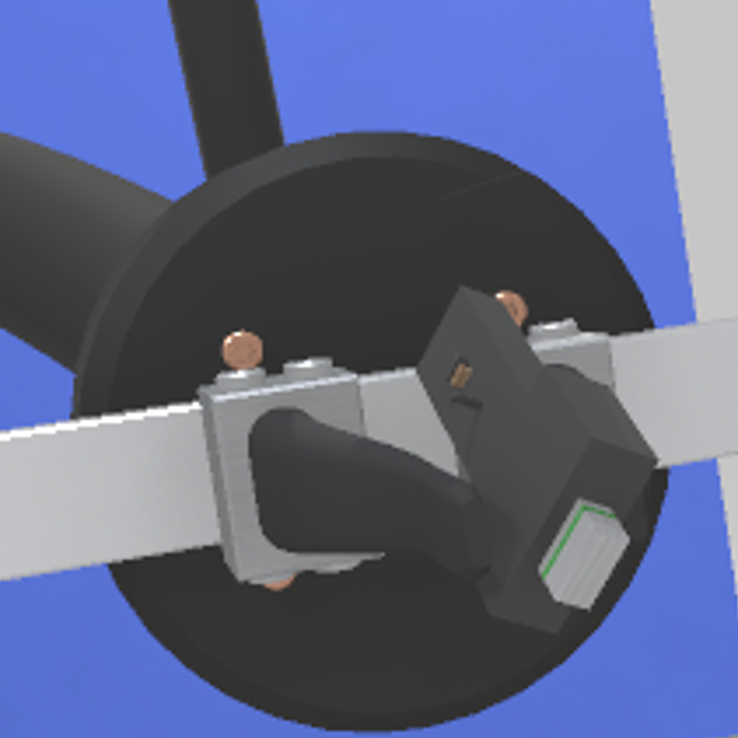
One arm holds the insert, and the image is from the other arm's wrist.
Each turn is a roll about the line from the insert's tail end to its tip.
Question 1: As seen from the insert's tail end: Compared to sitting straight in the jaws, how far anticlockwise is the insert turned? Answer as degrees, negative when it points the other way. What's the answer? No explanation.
29
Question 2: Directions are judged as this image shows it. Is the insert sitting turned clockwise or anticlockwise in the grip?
Clockwise
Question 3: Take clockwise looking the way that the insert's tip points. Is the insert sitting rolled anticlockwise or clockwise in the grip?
Anticlockwise
